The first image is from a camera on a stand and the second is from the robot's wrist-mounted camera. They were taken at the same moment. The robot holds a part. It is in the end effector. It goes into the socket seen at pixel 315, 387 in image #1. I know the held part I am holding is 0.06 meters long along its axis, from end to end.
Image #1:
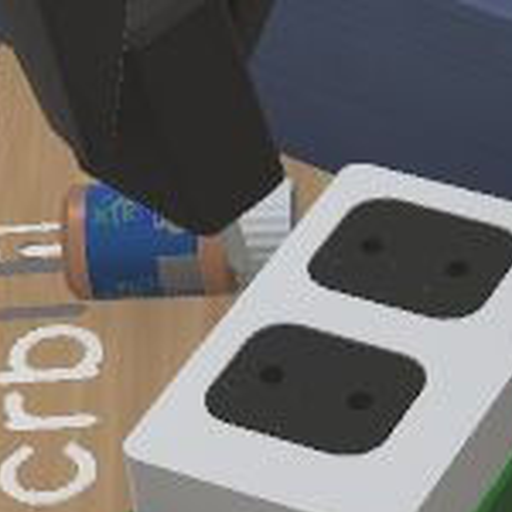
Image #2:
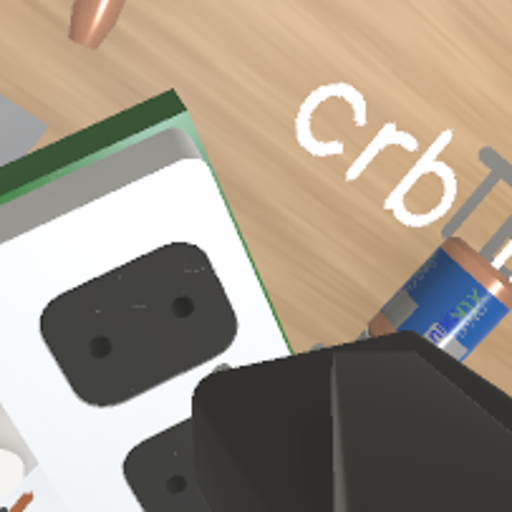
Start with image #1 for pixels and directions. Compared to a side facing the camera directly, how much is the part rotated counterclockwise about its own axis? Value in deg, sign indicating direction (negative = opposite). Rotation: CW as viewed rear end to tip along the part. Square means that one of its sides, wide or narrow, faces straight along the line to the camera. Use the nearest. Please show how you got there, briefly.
Across its tip, its midline runs from [201, 251] to [218, 238]
Square to the camera, that would run from [199, 249] to [220, 241]
So it's rolled about 26° counterclockwise
Final answer: 26
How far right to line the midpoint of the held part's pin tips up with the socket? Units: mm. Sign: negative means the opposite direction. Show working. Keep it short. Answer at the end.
Tip at [210, 245], socket at [315, 387]
Gap along the axis ≈ 25.9 mm
Pushed straight in, it lands at [224, 353]
Its miss has a component of 85.9 px left
Scale that way ≈ 5.27 px/mm
Offset = 85.9 / 5.27 = 16.3 mm
Final answer: 16.3
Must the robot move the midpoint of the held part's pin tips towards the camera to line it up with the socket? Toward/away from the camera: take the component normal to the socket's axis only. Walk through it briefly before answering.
Image #1: tip at [210, 245], socket at [315, 387]
Image #2: tip at [270, 363], socket at [141, 327]
Let g be the gap along the axis, d the offset away from image #1's camera, and s the offset to the right in image #1
s ≈ -16.3 mm
In image #1 it looks 28.0 mm out along the axis: 0.75 g + 0.66 d + 0.01 s = 28.0
In image #2 it looks 20.8 mm across the axis (right is positive): 0.7 d - 0.71 s = 20.8
Solving: g = 26.0 mm, d = 13.2 mm
Final answer: Yes
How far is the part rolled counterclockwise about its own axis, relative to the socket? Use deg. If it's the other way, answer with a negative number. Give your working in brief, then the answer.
Across its tip, its midline runs from [201, 251] to [218, 238]
Matched to the socket, that would run from [204, 252] to [215, 237]
So it's rolled about 22° clockwise
Final answer: -22
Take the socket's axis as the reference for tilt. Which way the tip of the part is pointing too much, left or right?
It points too much to the right.
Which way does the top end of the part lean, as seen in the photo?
Left
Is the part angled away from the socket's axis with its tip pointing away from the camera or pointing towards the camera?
Towards
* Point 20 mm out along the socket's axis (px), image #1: [306, 305]
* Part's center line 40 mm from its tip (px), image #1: [141, 68]
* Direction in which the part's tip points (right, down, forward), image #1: [0.27, 0.63, 0.73]
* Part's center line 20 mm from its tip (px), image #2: [322, 418]
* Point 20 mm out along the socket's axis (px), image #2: [156, 385]
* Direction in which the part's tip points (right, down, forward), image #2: [-0.35, -0.15, 0.93]
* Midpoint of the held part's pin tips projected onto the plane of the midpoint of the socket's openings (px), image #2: [234, 291]
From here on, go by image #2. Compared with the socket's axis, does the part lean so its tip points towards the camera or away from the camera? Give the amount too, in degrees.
Away, 6°
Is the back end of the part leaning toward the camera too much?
Yes
